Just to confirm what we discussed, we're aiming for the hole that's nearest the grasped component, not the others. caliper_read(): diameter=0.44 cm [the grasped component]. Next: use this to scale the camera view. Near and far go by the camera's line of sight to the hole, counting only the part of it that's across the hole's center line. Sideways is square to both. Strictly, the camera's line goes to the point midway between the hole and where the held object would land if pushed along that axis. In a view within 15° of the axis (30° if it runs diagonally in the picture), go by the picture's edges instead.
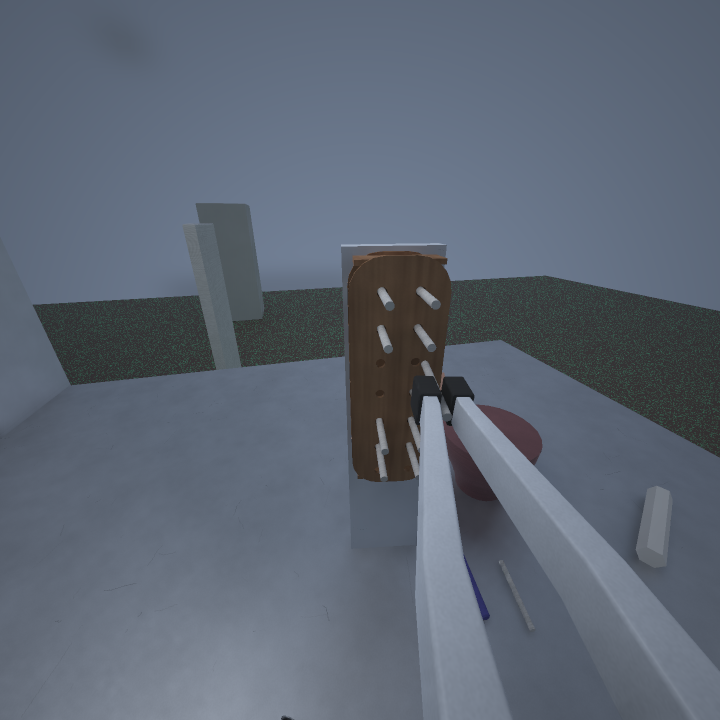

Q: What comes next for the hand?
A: Swing the grasped component's rear end 4° to the right, pivoting on its tip. Shift the grasped component 4 mm to the left and 3 mm nearer to the camera. Then push it straight in.

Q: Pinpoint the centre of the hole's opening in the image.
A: [415, 362]

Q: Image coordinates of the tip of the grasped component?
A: [424, 363]

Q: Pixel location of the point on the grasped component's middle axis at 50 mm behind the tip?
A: [446, 415]

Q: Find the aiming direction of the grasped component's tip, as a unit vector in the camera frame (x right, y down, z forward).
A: [0.00, -0.45, 0.89]

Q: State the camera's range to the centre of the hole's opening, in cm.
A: 18.3 cm

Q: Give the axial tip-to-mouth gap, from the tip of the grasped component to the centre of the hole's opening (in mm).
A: 2 mm

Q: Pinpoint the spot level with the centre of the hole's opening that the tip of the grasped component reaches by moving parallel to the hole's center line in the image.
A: [423, 362]

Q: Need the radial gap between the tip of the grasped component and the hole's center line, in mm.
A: 5 mm
